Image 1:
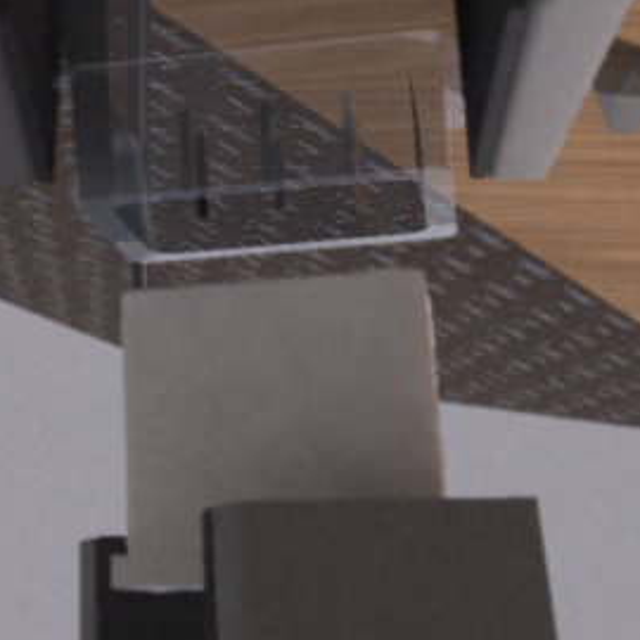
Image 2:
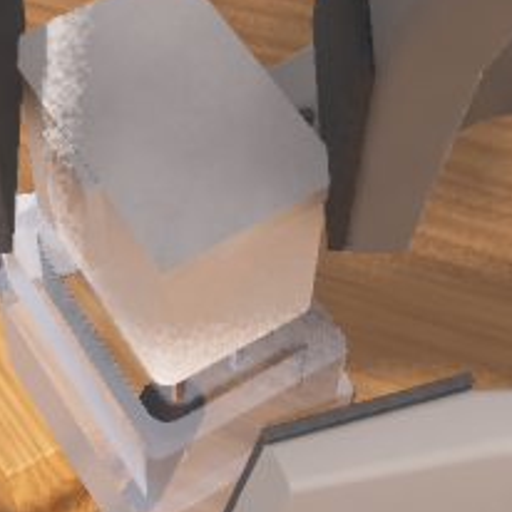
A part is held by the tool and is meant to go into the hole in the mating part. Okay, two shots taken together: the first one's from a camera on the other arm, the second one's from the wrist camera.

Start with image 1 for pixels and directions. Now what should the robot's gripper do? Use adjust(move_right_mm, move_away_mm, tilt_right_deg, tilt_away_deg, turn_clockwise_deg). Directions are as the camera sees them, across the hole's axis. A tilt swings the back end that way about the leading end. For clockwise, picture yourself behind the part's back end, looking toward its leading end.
adjust(-0.1, 0.0, 0, 0, 0)
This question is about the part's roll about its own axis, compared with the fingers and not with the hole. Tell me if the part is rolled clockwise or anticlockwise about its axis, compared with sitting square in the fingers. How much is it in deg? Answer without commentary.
anticlockwise, 31 deg
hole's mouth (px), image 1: (276, 219)
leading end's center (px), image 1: (281, 298)
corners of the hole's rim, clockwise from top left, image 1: (106, 205), (418, 177), (428, 232), (154, 255)
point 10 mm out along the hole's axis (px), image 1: (283, 353)
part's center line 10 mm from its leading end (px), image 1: (289, 436)
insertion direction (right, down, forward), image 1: [-0.05, -0.96, 0.28]
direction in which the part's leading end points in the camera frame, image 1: [-0.05, -0.96, 0.28]
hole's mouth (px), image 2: (170, 285)
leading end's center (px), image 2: (170, 251)
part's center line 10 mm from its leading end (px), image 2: (170, 184)
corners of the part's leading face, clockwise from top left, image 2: (30, 197), (179, 122), (317, 307), (161, 393)
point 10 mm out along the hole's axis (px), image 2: (170, 223)
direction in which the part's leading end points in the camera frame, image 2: [0.00, 0.53, 0.85]
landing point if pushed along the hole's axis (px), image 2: (171, 286)
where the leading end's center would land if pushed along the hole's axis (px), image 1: (277, 219)
